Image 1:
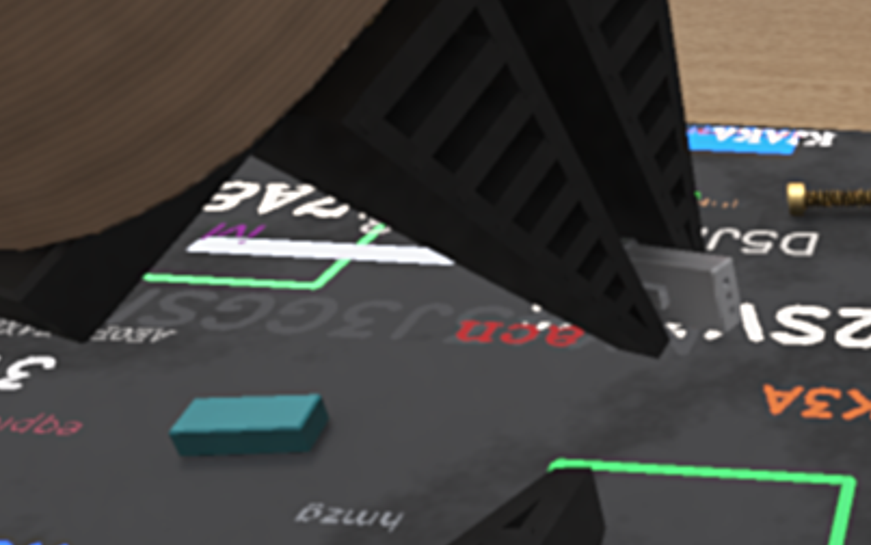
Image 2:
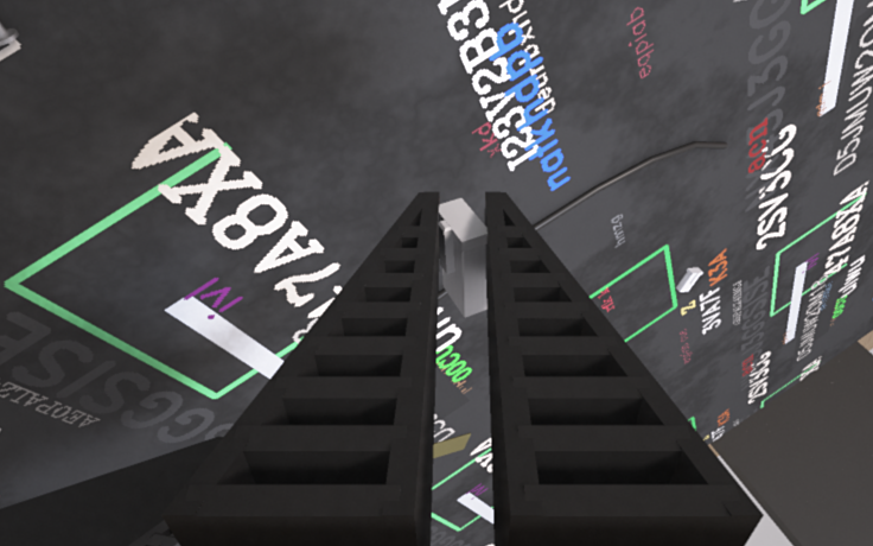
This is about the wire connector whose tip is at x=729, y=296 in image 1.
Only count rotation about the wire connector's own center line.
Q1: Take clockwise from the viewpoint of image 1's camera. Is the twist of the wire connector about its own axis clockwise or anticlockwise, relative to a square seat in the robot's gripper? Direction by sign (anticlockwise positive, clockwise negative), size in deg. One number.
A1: -26

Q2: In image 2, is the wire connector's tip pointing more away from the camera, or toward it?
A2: away

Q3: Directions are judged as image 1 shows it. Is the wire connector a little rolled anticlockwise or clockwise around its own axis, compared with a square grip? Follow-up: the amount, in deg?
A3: clockwise, 26°

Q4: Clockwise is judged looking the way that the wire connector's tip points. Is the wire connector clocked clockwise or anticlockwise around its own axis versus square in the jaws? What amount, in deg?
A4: anticlockwise, 26°
